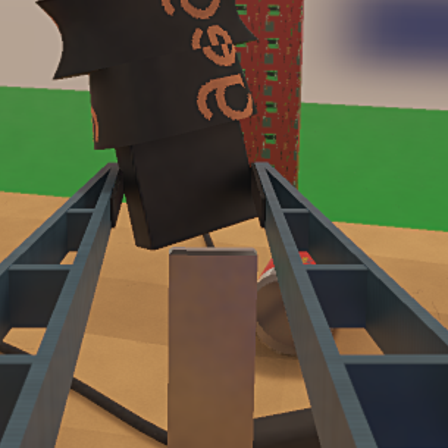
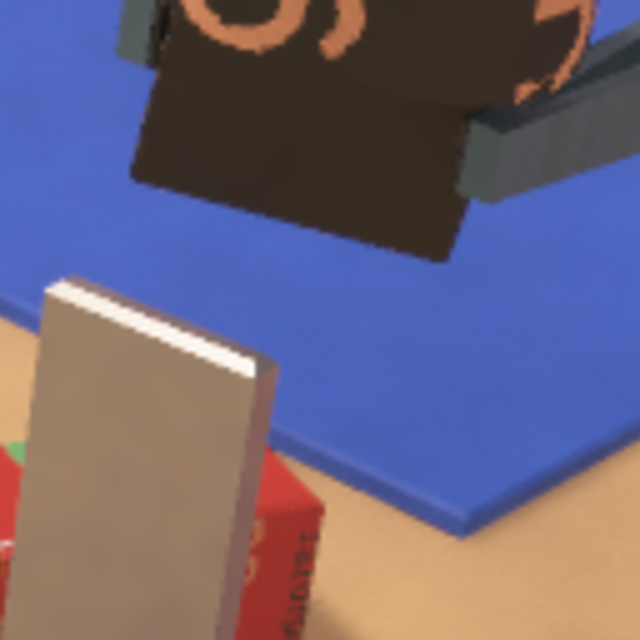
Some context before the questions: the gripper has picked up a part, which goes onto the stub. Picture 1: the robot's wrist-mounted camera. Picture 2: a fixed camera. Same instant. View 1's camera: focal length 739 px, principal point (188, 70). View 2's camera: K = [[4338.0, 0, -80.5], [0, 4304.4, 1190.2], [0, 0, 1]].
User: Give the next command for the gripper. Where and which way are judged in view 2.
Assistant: Tilt the part's tail end 7° left and 15° away from the camera, pivoting on its lower end. Turn it 27° clockwise, as seen from its tail end. Move the part 8 mm left and 7 mm toward the camera. Then guide it straight on.
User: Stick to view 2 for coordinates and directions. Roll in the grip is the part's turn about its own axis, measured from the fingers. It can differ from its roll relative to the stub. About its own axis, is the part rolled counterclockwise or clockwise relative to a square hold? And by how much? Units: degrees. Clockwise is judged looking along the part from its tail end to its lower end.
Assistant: counterclockwise, 26°
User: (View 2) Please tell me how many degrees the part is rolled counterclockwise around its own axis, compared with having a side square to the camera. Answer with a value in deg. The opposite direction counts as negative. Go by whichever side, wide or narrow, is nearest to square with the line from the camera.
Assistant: 4
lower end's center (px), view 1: (199, 231)
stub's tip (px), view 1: (213, 248)
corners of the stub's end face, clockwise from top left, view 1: (172, 247), (253, 247), (253, 250), (172, 249)
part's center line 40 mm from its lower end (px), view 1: (152, 16)
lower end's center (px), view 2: (294, 188)
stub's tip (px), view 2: (162, 317)
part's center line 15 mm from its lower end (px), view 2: (350, 14)
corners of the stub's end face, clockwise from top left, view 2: (61, 281), (73, 274), (266, 354), (254, 361)
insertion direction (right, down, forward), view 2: [-0.10, 0.78, 0.62]
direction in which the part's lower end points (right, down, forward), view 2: [-0.17, 0.57, 0.80]
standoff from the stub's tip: 7 mm
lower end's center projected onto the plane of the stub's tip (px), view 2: (279, 285)
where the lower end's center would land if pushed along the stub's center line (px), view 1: (198, 269)
